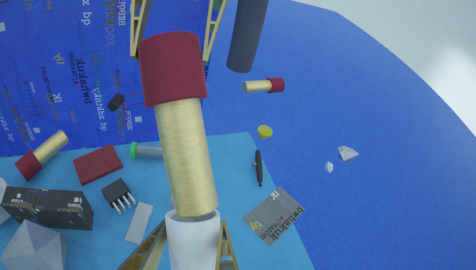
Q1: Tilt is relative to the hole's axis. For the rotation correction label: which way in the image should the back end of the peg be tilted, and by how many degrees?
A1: Right, 9°

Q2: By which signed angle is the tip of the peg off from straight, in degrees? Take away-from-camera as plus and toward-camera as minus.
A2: +4°

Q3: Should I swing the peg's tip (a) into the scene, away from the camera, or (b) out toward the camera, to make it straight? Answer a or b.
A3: b

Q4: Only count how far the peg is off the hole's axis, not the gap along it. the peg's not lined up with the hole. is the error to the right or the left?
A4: to the right

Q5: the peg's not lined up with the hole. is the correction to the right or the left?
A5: to the left

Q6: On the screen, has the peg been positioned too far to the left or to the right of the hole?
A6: It has been positioned too far to the right.
